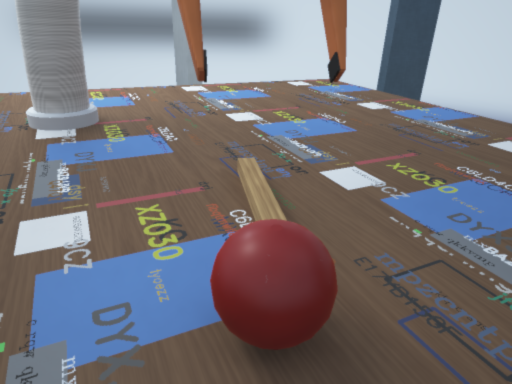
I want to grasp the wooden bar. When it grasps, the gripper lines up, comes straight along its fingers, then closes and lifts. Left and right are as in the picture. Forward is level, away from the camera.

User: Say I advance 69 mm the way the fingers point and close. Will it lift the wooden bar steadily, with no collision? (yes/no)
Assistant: no
